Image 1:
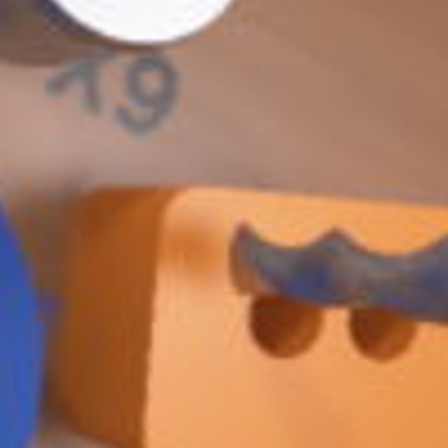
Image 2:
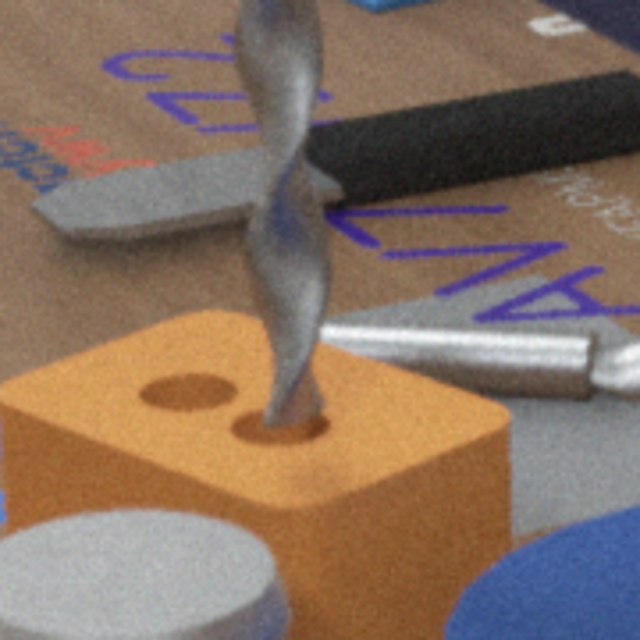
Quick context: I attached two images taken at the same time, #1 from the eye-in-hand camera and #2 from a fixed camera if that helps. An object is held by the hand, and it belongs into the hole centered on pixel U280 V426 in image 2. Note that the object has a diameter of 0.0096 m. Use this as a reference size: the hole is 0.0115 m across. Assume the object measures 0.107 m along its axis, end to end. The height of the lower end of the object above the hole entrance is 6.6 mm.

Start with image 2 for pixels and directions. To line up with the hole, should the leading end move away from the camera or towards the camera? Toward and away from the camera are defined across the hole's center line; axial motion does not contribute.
Away
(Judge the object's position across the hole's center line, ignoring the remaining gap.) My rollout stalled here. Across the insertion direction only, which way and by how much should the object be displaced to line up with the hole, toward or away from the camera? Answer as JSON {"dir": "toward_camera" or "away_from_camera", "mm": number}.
{"dir": "away_from_camera", "mm": 12.6}
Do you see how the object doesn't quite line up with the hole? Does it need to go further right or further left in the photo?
It needs to go further left.
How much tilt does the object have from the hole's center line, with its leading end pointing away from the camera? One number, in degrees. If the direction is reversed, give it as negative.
0
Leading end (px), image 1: (243, 258)
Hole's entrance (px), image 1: (286, 316)
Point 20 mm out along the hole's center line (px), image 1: (361, 328)
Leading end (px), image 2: (294, 414)
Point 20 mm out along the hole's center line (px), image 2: (273, 260)
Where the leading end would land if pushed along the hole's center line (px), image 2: (296, 469)
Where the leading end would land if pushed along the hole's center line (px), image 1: (221, 256)
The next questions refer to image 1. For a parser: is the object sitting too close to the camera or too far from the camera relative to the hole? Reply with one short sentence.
It is too close to the camera.
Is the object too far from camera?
No
